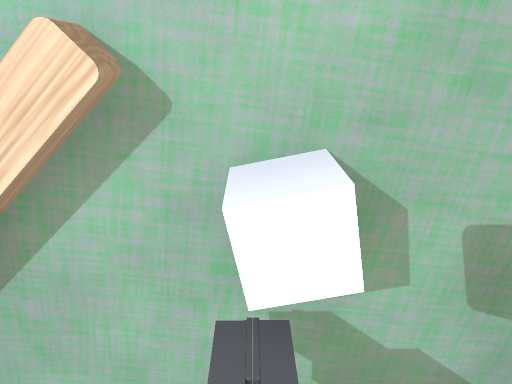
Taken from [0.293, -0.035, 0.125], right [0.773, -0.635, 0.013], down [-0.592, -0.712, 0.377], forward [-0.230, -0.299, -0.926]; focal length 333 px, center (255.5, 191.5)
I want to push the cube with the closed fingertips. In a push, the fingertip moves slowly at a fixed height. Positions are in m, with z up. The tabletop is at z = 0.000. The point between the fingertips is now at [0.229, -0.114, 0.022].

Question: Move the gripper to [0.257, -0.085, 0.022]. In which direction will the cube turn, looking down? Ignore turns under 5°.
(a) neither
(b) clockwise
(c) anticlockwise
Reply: b

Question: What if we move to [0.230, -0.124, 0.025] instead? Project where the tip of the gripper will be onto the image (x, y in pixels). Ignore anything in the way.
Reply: [272, 350]

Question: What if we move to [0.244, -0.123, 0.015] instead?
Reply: [295, 311]

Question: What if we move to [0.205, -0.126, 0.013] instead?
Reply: [229, 356]

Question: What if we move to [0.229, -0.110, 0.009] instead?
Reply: [246, 302]

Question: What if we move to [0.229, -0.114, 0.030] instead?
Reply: [252, 345]

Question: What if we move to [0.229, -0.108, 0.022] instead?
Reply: [243, 322]

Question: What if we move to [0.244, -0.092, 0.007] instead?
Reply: [248, 253]
